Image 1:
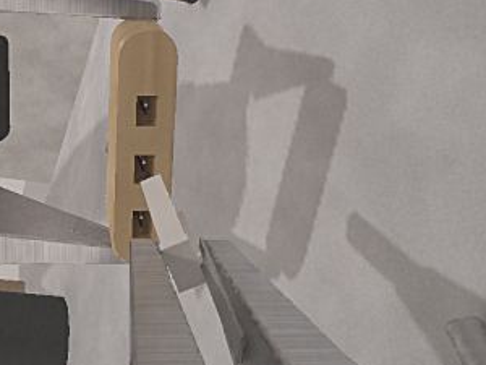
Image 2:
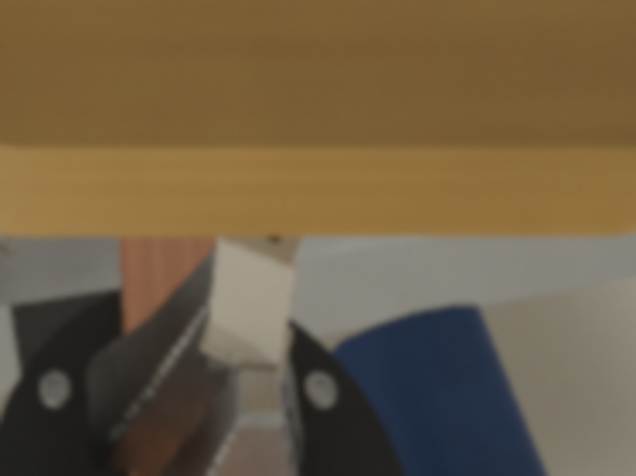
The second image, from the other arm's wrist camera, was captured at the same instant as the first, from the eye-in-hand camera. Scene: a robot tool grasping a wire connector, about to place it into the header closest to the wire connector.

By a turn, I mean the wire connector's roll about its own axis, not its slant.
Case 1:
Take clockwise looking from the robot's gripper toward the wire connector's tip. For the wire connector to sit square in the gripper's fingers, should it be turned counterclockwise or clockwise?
Clockwise
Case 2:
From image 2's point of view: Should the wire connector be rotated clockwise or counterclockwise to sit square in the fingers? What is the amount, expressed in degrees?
24° counterclockwise
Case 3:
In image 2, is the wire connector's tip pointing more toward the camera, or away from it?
Toward
